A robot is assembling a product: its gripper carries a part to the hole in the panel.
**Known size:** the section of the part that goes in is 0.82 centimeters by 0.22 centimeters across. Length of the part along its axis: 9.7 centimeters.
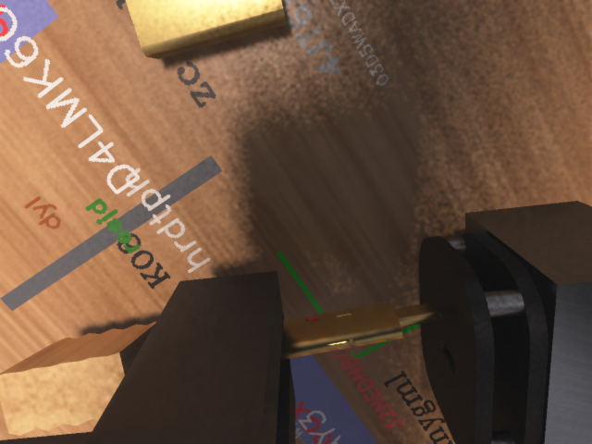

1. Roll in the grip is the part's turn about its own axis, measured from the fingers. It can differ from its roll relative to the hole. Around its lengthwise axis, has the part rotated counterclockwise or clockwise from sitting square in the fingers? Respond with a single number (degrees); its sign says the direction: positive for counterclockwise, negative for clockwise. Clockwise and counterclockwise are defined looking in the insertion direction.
14
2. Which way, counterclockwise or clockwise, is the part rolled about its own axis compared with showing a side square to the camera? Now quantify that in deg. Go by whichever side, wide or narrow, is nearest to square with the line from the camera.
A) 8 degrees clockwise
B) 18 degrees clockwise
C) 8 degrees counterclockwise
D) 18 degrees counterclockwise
B
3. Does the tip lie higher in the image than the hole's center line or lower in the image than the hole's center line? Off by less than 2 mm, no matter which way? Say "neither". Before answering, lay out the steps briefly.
Tip at (437, 310), hole at (448, 356)
Gap along the axis ≈ 1.9 mm
Pushed straight in, it lands at (446, 309)
Its miss has a component of 46.6 px up in the image
Scale that way ≈ 4.62 px/mm
Offset = 46.6 / 4.62 = 10.1 mm
So: higher
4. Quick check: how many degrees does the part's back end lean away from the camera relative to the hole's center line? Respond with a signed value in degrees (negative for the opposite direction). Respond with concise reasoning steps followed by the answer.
If it were straight, the part would be seen about 76° from end-on
It's seen about 79° from end-on
Its back end leans 79 - 76 = 3° farther from the camera, so its tip points closer to the camera
So: 3
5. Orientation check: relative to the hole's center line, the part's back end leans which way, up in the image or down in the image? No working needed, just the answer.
down
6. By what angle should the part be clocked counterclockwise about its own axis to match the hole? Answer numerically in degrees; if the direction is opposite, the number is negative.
-14
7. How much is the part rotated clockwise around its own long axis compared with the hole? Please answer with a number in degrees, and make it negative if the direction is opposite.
-14
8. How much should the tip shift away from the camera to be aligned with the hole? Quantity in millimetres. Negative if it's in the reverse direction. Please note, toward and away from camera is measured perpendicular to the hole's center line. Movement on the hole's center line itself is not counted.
5.8
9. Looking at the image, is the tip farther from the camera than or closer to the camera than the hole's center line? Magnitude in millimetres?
closer, 5.8 mm
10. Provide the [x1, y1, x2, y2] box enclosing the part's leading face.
[432, 302, 442, 319]
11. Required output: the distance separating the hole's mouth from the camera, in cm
10.9 cm
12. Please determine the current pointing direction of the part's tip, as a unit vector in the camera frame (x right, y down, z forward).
[0.98, -0.20, -0.07]
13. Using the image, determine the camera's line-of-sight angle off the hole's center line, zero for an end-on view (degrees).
75 degrees
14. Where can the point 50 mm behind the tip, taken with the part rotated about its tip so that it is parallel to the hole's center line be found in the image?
(216, 332)
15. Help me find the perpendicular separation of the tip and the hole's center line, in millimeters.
11.7 mm
